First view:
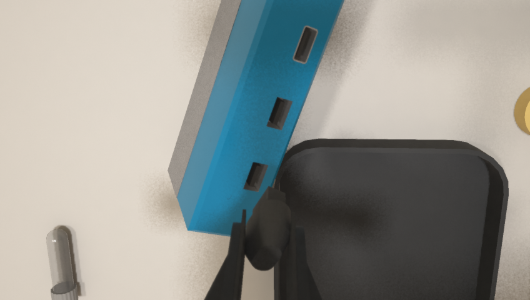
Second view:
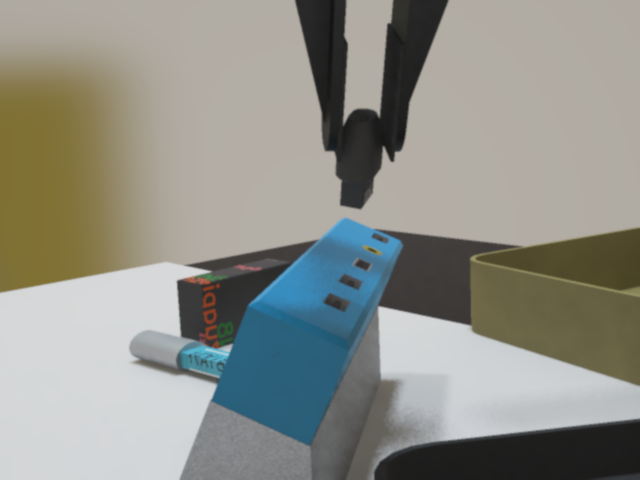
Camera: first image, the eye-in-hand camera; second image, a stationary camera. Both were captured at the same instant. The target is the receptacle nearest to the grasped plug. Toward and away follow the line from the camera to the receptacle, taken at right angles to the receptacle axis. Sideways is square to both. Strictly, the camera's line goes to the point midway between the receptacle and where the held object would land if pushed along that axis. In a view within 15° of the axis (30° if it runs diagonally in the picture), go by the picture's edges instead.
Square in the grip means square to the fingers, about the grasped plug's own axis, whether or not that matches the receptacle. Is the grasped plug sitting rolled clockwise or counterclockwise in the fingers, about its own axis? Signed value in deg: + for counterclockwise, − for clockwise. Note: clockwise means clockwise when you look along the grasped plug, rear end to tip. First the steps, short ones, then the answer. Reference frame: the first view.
Across its tip, its midline runs from (260, 197) to (277, 204)
Square in the fingers, that would run from (259, 200) to (278, 201)
So it's rolled about 25° clockwise
Answer: -25
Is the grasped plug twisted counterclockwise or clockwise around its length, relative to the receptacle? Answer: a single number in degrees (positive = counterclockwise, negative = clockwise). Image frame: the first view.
-5
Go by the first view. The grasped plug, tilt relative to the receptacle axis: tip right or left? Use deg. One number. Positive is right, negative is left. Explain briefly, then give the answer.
Tip at (268, 201)
20 mm back along its center line: (267, 243)
If it were straight, that would be at (290, 231)
The difference has a component of 25.7 px left
At about 3.27 px/mm, that's 25.7 / 3.27 = 7.9 mm
Its rear end leans asin(7.9 / 20) = 23° that way, so its tip points right
Answer: 23
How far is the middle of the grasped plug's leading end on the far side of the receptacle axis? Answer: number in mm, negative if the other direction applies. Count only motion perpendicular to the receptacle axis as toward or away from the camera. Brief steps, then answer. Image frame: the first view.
The first view: tip at (268, 201), receptacle at (255, 177)
The second view: tip at (356, 199), receptacle at (336, 302)
Let g be the gap along the axis, d the offset away from the first view's camera, and s the offset to the right in the first view
s ≈ -1.1 mm
In the first view it looks 9.3 mm out along the axis: 0.52 g + 0.85 d = 9.3
In the second view it looks 29.8 mm out along the axis: 0.96 g - 0.19 d + 0.21 s = 29.8
Solving: g = 29.8 mm, d = -7.3 mm
Answer: -7.3
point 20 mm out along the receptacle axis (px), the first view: (271, 200)
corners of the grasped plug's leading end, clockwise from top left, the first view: (268, 185), (285, 192), (269, 215), (252, 209)
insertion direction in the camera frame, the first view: [-0.32, -0.37, 0.87]
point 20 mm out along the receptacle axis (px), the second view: (362, 241)
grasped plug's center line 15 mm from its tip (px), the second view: (359, 152)
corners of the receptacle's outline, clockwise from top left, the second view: (329, 292), (350, 301), (344, 312), (322, 302)
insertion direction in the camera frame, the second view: [-0.36, 0.90, 0.23]
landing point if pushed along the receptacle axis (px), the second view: (319, 290)
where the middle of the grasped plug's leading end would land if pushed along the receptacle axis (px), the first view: (244, 165)
